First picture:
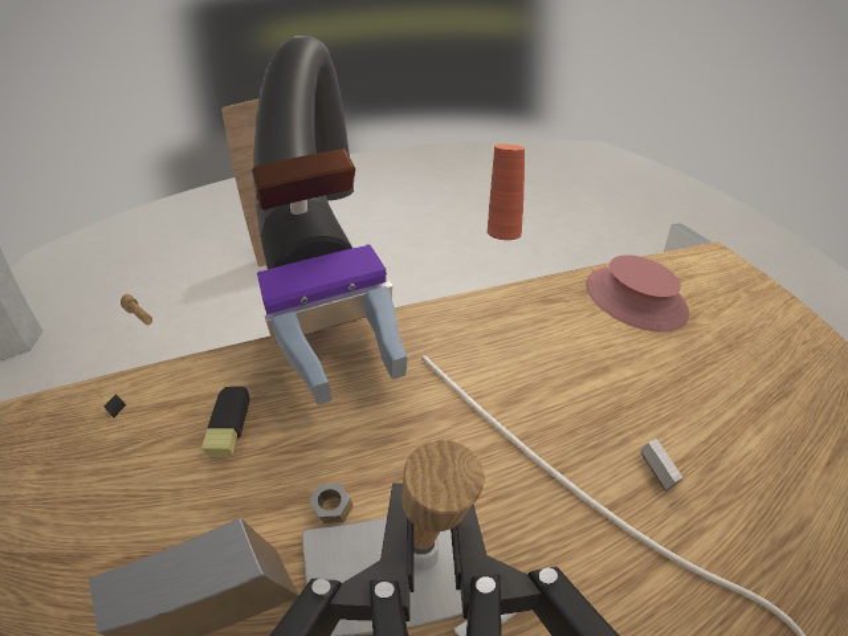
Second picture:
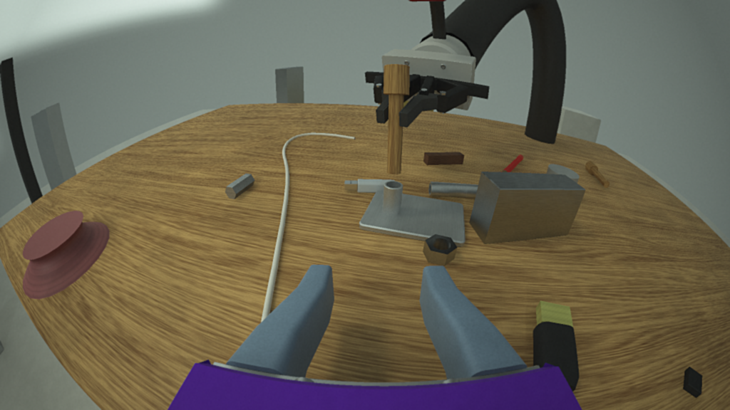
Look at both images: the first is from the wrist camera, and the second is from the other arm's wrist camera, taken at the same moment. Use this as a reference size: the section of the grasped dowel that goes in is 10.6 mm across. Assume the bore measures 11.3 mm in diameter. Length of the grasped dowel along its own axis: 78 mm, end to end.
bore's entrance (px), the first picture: [421, 542]
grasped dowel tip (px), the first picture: [422, 537]
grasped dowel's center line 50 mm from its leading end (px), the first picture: [433, 507]
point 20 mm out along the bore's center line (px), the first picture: [419, 527]
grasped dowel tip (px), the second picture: [393, 172]
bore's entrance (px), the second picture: [393, 184]
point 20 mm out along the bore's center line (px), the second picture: [395, 159]
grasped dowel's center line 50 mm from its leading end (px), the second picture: [396, 104]
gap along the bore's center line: 10 mm
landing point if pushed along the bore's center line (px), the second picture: [393, 184]
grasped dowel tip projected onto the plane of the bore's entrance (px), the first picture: [423, 543]

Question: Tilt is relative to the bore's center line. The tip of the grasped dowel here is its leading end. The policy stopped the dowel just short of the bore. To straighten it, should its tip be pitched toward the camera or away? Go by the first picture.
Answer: Its tip should be pitched toward the camera.

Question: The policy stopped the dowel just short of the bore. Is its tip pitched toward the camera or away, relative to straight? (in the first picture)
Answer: Its tip is pitched away from the camera.

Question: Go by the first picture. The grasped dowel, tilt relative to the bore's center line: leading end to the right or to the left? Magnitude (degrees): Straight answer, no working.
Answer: left, 4.7°

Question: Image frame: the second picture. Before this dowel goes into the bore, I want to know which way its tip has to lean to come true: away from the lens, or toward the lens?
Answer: Away from the lens

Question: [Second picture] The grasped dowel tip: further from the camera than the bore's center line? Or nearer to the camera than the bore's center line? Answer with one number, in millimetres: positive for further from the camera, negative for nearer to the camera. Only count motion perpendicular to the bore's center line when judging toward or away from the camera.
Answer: 1
